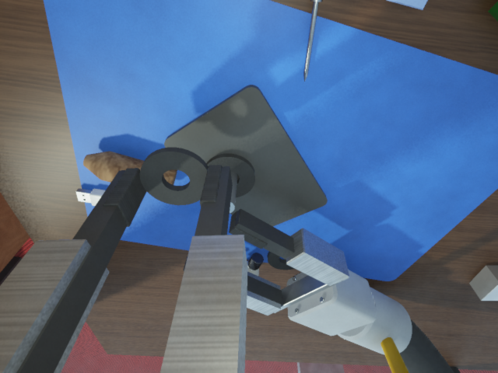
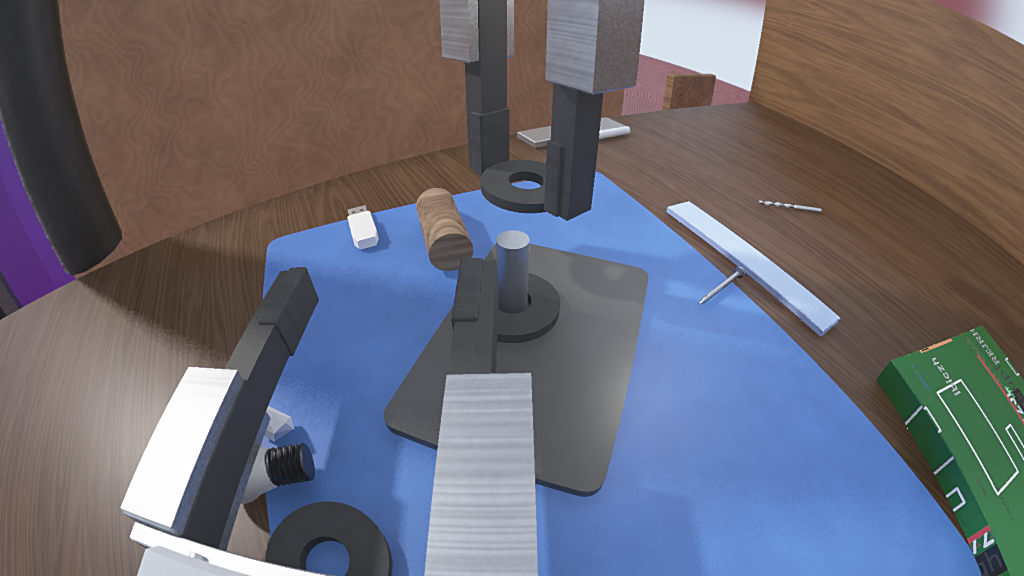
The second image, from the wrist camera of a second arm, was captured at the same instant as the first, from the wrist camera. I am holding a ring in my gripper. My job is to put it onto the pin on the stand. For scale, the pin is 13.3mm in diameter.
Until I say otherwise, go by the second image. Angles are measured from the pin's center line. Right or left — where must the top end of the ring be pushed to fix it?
It must be pushed to the left.

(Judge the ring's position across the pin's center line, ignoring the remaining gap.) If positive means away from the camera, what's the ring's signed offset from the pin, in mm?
+40.7 mm

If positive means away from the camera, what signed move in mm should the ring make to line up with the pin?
-40.7 mm

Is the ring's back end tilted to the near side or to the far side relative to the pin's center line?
near side

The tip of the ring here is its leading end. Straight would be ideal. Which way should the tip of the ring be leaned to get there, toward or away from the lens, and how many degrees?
Toward the lens, 3°

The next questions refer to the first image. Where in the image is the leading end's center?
(177, 175)

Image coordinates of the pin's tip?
(225, 207)

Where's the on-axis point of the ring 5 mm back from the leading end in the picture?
(176, 180)

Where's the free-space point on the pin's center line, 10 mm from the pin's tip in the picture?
(224, 217)

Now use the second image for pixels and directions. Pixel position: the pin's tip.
(513, 239)

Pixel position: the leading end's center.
(525, 189)

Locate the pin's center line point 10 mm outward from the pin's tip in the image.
(513, 218)

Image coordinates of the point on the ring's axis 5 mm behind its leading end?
(526, 180)

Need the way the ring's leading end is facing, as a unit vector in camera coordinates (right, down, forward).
[-0.05, 0.73, 0.68]

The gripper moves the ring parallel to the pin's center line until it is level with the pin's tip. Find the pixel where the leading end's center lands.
(525, 191)

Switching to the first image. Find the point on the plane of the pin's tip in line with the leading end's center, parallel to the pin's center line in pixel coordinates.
(177, 174)
